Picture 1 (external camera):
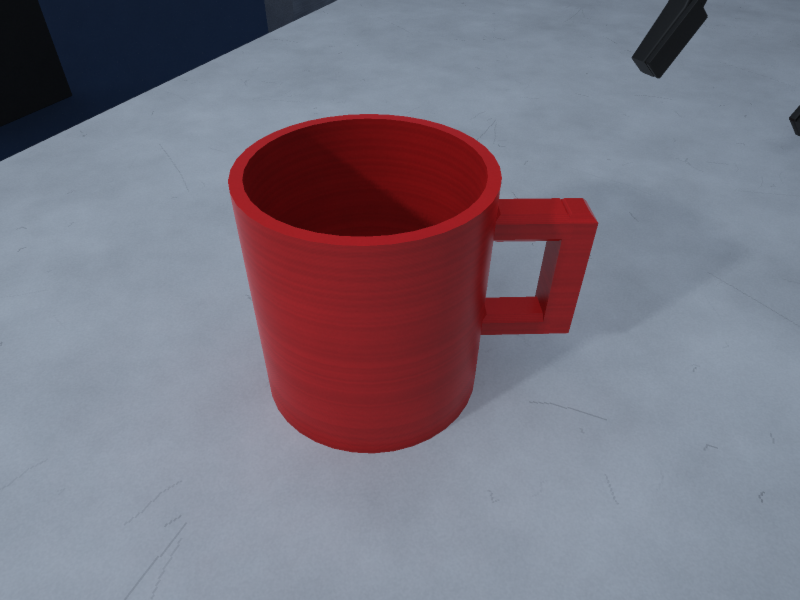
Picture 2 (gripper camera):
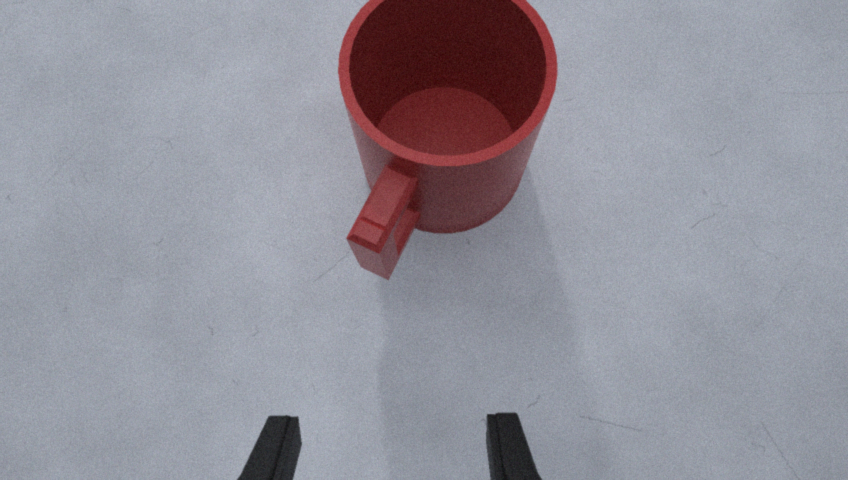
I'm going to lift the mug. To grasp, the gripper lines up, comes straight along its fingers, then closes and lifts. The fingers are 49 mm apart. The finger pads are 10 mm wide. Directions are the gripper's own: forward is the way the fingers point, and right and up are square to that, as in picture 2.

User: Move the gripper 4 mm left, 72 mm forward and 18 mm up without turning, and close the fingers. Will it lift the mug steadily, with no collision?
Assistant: Yes.
